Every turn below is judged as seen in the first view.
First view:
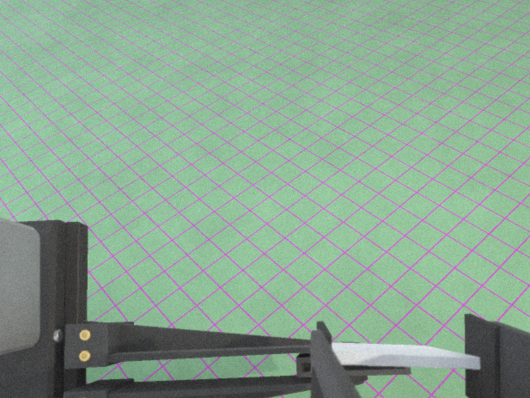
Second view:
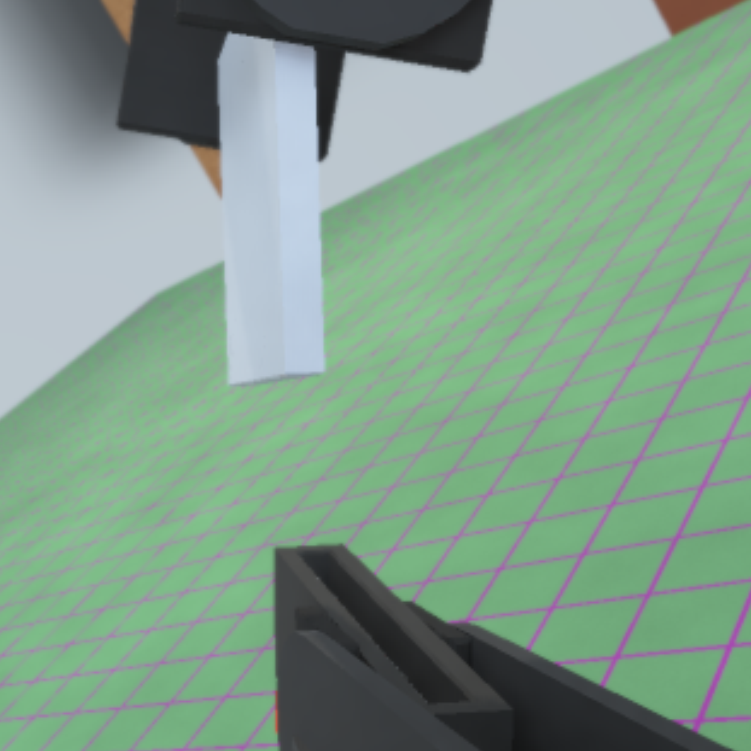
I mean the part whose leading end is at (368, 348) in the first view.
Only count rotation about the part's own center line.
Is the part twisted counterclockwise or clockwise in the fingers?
clockwise
